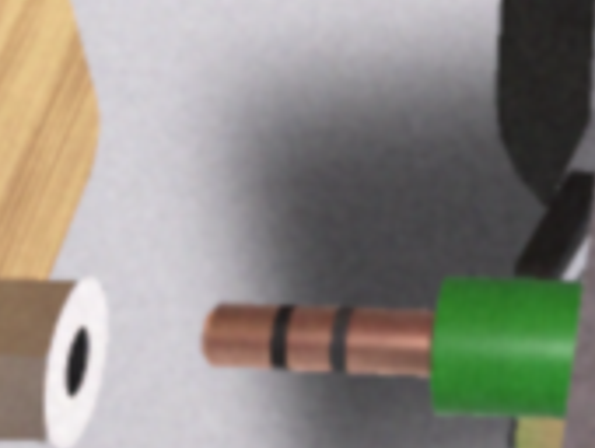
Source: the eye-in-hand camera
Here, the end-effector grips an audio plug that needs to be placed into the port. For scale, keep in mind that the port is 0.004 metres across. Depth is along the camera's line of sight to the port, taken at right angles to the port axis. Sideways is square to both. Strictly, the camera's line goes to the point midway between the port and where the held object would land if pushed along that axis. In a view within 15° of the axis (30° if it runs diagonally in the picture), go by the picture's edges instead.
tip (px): [207, 333]
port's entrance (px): [77, 361]
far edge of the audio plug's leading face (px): [213, 334]
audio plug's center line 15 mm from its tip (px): [459, 344]
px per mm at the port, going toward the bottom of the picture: 18.6
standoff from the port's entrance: 8.1 mm
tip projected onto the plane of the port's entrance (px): [73, 330]
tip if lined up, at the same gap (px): [210, 365]
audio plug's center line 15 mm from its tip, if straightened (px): [459, 340]
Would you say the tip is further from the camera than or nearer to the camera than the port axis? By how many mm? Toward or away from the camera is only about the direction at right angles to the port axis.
1.5 mm nearer
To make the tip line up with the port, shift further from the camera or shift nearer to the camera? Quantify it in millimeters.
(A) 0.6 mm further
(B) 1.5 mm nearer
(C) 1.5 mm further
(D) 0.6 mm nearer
C
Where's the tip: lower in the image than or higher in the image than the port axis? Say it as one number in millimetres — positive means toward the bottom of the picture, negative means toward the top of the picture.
-1.7
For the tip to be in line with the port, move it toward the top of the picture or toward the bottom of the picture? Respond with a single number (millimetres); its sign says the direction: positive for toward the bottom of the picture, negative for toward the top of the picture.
1.7
